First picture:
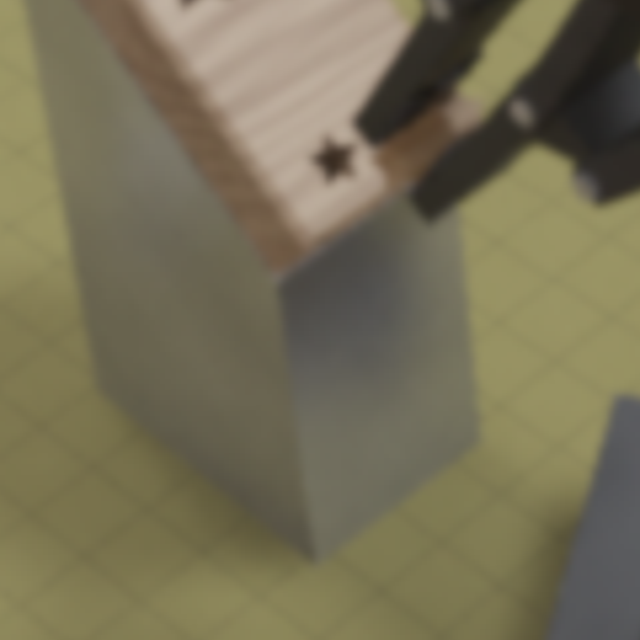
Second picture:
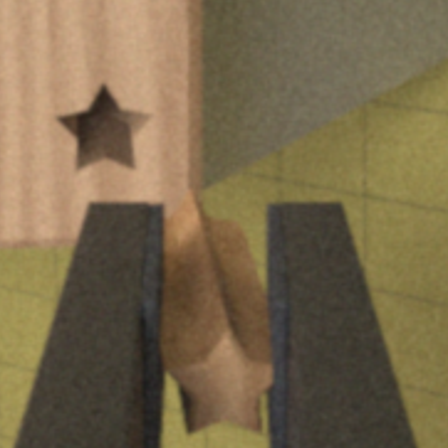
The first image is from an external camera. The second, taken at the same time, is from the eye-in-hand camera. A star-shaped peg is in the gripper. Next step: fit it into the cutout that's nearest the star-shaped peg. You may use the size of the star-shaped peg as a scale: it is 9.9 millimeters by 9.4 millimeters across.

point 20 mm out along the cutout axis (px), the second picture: (110, 197)
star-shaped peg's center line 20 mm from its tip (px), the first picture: (437, 132)
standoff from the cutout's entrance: 24 mm
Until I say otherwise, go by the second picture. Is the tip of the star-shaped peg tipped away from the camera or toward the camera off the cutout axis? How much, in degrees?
0°
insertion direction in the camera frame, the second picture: [-0.09, -0.32, 0.94]
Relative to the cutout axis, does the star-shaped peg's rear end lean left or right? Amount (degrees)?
1° right
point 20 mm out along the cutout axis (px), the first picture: (374, 127)
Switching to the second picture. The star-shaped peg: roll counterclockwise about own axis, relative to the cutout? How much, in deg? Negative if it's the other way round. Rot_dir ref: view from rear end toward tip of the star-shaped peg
-2
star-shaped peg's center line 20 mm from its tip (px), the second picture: (211, 325)
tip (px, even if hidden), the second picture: (188, 237)
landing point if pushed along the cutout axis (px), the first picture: (346, 202)
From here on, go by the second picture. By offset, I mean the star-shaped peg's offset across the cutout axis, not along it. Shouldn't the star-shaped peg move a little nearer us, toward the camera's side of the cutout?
Yes
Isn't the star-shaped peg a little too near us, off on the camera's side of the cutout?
No
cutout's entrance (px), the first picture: (335, 160)
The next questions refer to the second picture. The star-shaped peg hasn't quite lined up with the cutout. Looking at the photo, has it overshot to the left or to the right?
It has overshot to the right.
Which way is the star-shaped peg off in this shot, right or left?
It's off to the right.
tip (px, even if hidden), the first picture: (393, 164)
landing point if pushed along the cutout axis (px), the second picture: (172, 154)
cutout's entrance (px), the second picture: (104, 131)
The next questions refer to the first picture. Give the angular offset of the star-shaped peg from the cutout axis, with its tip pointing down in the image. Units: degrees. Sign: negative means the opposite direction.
-1
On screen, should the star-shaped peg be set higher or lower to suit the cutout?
higher
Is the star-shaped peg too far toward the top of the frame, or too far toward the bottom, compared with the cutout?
Too far toward the bottom
